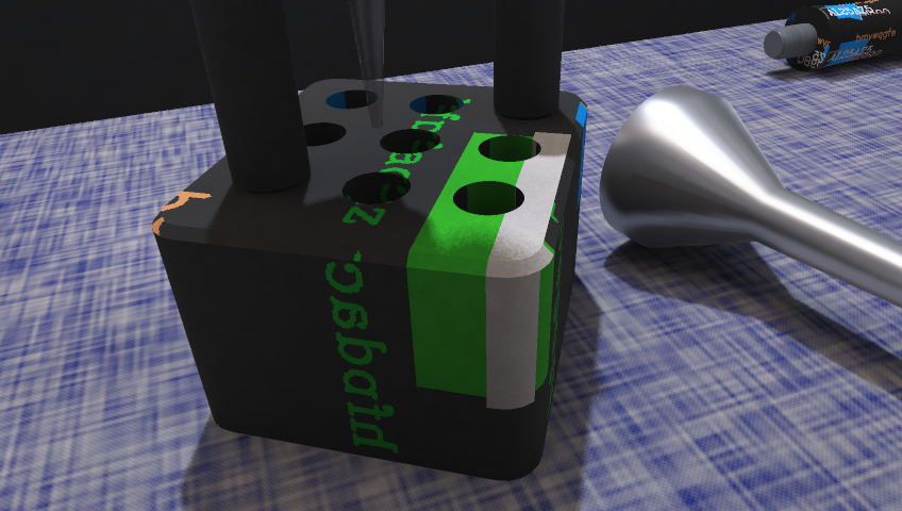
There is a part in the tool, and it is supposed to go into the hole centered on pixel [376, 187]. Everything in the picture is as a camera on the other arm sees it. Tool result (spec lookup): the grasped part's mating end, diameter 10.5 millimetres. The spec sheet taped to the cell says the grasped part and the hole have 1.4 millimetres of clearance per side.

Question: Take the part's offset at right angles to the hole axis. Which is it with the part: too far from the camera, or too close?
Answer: Too far from the camera, 8.4 mm.

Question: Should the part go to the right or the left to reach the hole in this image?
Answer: The left
